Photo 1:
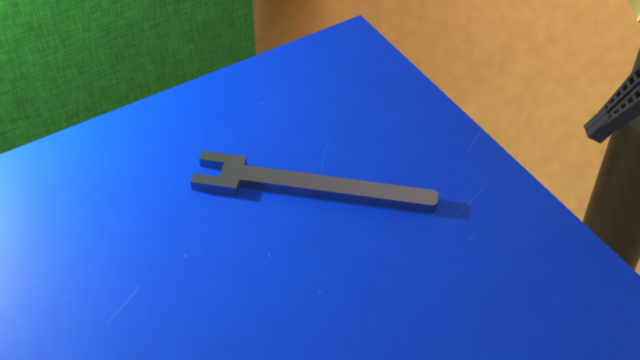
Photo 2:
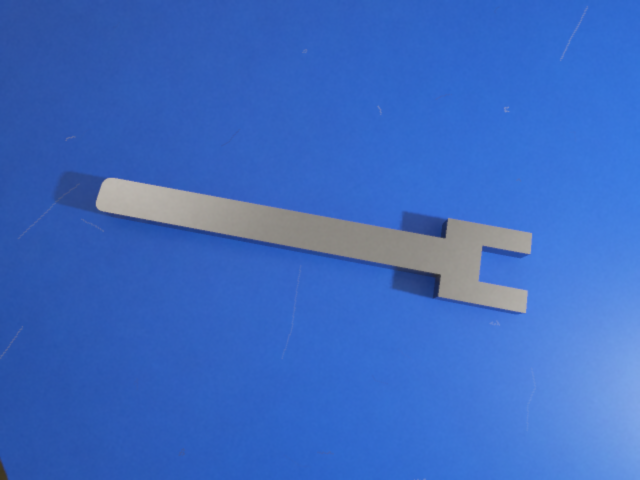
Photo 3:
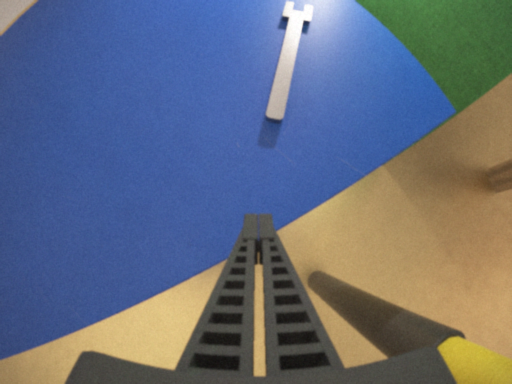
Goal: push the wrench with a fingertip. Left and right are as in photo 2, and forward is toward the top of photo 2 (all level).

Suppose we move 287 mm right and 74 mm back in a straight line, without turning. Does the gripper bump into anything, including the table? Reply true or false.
false
